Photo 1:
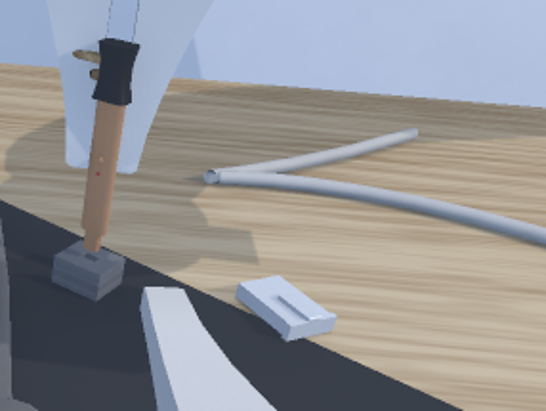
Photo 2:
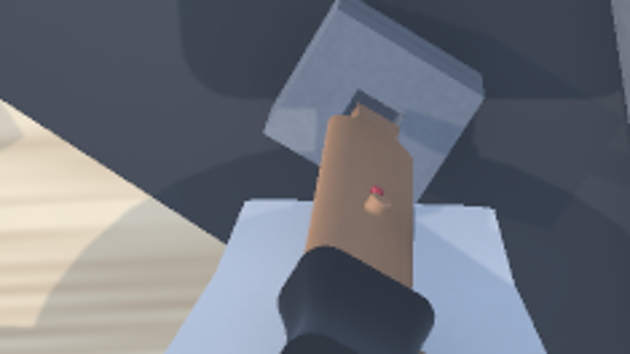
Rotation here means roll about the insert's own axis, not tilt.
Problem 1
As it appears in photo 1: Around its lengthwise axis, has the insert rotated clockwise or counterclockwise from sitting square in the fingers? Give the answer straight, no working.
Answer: clockwise

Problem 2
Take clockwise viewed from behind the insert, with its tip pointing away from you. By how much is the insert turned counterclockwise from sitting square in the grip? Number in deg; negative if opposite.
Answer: -30
